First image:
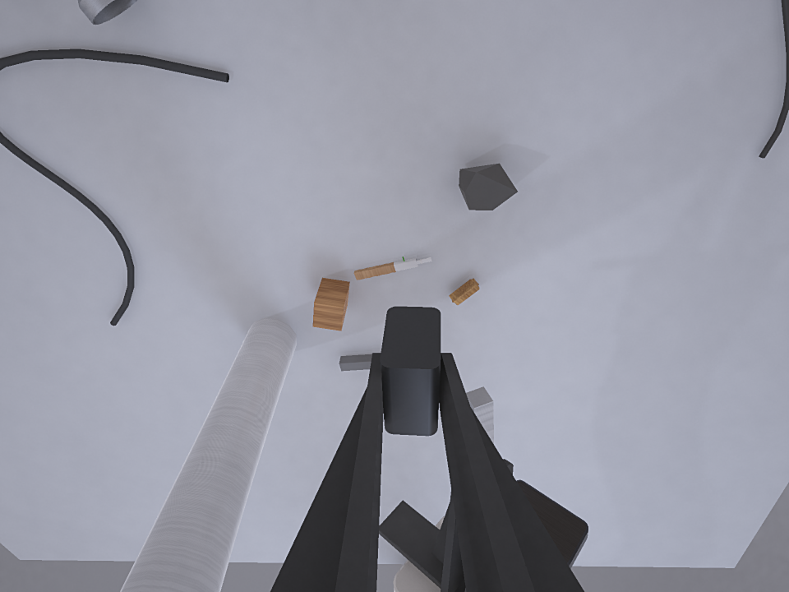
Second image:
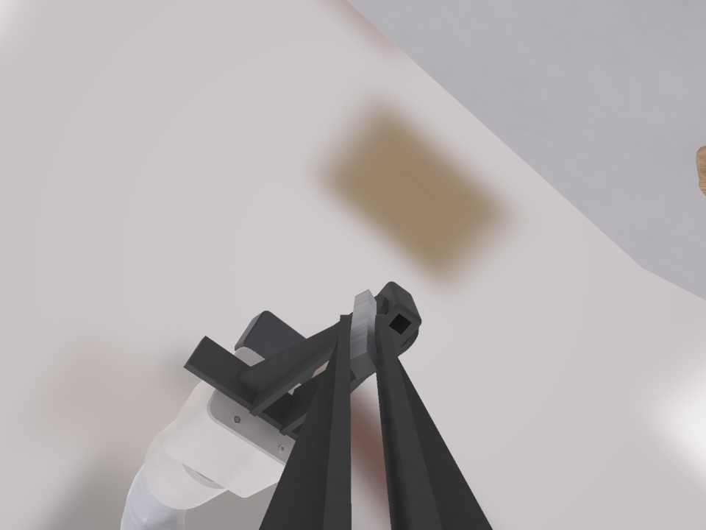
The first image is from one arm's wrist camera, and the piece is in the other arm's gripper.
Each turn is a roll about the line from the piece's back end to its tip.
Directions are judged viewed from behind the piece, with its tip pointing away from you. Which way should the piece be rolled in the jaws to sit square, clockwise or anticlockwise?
clockwise
